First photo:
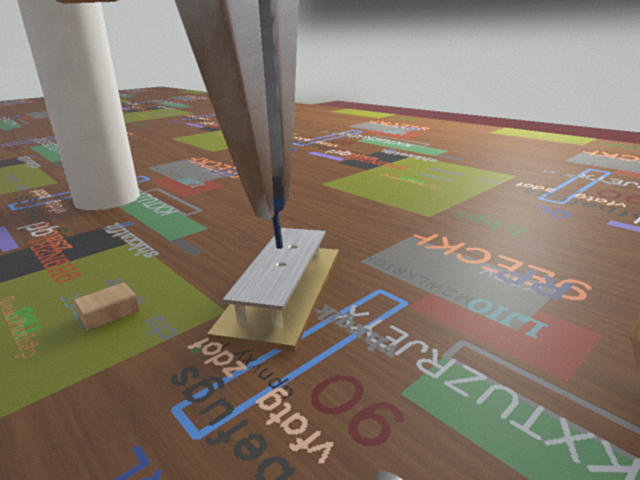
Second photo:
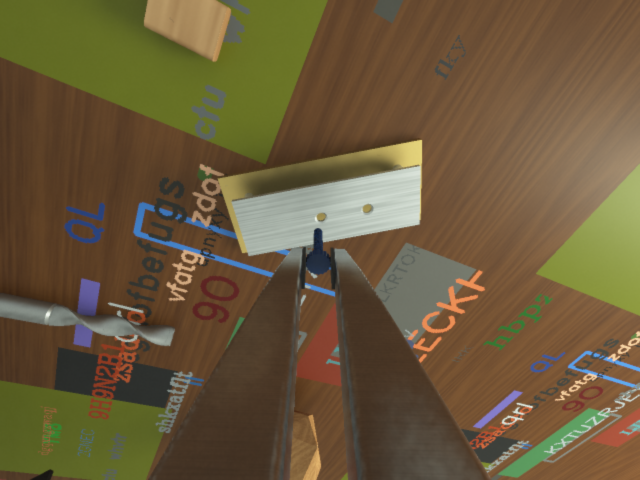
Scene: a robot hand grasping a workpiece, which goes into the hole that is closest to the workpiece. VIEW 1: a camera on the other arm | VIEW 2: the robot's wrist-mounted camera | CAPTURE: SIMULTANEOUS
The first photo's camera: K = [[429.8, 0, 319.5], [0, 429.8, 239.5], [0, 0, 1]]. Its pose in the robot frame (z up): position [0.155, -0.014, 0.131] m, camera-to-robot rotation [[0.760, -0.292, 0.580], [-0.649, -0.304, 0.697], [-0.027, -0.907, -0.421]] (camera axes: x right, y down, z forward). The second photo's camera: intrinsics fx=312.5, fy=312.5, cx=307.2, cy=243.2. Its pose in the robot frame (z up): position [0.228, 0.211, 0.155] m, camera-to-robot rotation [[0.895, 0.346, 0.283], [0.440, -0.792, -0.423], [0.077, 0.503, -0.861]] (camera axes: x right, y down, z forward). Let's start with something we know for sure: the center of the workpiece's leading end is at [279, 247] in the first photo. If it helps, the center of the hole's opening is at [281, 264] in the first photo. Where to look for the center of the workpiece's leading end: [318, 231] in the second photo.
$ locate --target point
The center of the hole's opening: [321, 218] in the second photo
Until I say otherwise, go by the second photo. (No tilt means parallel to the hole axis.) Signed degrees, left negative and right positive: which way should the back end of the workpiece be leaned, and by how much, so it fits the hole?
+6°
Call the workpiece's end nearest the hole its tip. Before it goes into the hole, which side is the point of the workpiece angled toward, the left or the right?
It's angled toward the right.
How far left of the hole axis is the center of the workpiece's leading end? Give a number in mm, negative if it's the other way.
3
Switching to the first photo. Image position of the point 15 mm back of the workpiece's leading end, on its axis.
[276, 222]
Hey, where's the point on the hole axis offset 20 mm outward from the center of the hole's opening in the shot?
[279, 230]
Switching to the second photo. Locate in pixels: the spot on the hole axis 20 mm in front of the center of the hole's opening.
[326, 238]
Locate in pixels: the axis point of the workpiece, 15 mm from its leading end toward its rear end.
[318, 248]
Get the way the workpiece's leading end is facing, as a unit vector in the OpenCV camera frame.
[0.03, -0.51, 0.86]
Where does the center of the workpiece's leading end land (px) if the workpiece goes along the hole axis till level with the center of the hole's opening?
[315, 220]
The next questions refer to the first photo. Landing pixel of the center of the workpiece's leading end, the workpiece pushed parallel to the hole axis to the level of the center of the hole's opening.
[281, 266]
